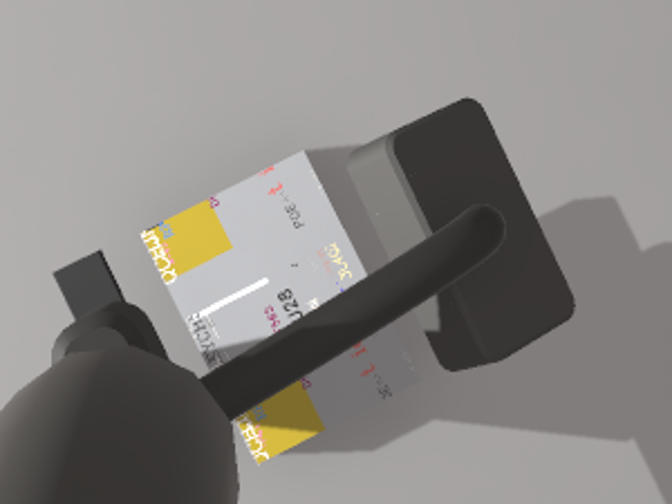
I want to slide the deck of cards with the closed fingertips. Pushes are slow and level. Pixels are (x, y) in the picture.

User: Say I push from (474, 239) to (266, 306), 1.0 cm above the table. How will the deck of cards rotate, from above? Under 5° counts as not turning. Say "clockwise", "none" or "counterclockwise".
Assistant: none
